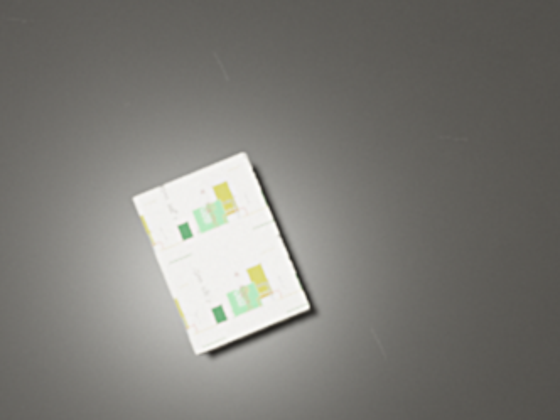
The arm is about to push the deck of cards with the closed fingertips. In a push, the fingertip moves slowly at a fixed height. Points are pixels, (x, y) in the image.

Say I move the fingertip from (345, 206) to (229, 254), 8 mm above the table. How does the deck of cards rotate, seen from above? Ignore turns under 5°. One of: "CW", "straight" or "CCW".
straight
